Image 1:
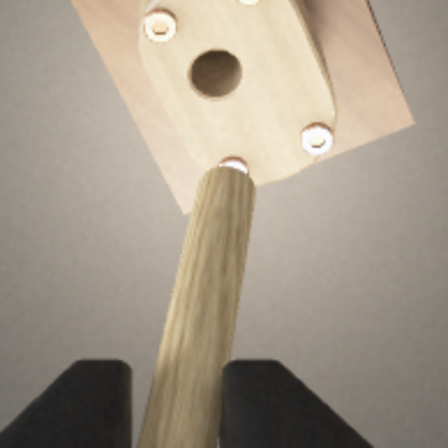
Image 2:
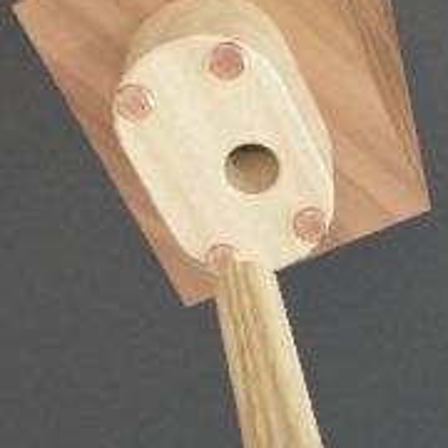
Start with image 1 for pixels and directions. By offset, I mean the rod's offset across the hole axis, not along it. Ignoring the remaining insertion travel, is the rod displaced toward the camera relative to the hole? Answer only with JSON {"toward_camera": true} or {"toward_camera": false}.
{"toward_camera": false}
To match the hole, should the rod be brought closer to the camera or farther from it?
Closer
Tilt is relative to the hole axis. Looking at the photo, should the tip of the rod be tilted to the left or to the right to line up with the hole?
To the left.
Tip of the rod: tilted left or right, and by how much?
Right by 8°
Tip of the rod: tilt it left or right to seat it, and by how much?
Left by 8°
